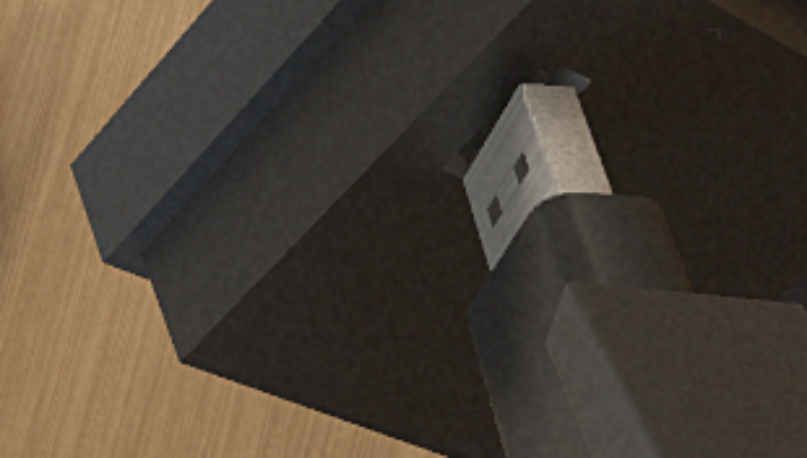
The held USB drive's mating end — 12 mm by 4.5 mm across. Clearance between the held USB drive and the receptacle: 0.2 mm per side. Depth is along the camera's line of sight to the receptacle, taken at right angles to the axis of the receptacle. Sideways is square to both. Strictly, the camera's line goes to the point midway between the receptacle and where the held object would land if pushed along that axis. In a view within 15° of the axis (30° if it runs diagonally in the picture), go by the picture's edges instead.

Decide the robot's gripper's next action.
Swing the held USB drive's tail end 10° right and 4° towards the camera, pivoting on its tip. Twist it 26° clockwise, as seen from its tail end. Move the held USB drive 0.6 mm away from the camera. Then guide it straight in.
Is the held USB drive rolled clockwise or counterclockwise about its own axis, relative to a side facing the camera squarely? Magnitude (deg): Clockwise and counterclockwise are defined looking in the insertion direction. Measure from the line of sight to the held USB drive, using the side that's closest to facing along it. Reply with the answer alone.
33° clockwise
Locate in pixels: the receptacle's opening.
[515, 125]
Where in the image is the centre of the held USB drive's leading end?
[516, 133]
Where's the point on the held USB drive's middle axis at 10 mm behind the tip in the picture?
[551, 237]
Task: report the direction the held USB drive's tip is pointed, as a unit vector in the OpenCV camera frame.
[-0.06, -0.76, 0.64]
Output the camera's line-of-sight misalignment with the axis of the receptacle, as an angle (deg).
49
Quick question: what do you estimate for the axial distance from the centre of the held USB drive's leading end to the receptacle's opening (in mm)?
1.3
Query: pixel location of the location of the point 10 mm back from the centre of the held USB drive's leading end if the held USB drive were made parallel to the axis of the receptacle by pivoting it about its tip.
[570, 221]
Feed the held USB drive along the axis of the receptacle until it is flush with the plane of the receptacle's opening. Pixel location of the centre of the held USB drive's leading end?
[509, 122]
